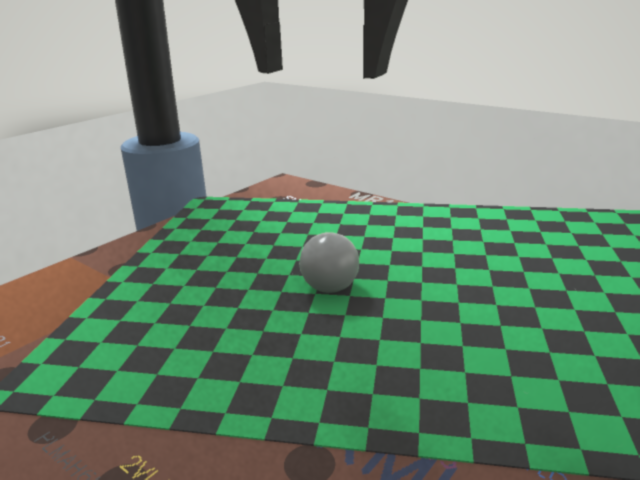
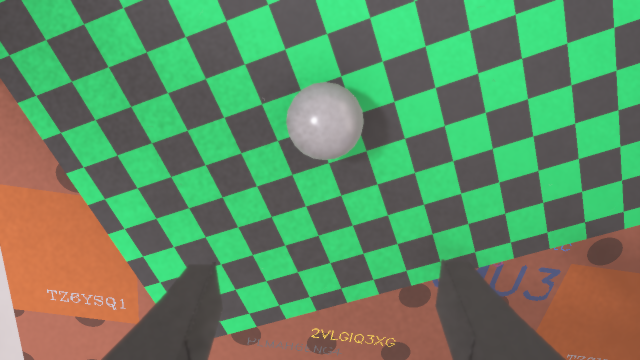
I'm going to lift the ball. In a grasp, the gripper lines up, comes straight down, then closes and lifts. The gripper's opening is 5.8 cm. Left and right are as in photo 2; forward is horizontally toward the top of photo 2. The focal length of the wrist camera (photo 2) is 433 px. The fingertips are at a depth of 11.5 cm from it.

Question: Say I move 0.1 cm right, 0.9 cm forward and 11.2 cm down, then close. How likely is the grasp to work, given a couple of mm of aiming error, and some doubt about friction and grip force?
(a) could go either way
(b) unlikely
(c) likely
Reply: a
